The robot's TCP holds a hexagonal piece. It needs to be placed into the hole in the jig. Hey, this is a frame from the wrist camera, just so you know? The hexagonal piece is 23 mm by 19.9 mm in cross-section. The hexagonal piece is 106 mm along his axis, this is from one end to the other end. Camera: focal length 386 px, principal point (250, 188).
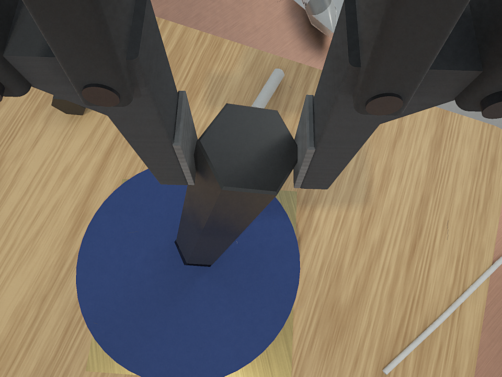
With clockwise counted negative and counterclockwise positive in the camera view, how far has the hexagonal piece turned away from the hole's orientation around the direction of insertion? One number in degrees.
+2°
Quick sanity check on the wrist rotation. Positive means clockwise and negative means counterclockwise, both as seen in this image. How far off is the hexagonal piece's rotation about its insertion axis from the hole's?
-2°
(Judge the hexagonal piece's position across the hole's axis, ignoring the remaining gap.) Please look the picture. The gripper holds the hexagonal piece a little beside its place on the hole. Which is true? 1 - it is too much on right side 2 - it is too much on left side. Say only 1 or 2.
1
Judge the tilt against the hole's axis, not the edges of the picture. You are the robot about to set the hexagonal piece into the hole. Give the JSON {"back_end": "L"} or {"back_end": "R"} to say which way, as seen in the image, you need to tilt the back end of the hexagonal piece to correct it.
{"back_end": "L"}
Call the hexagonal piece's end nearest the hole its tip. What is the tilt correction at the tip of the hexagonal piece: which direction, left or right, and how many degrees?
Right, 11°
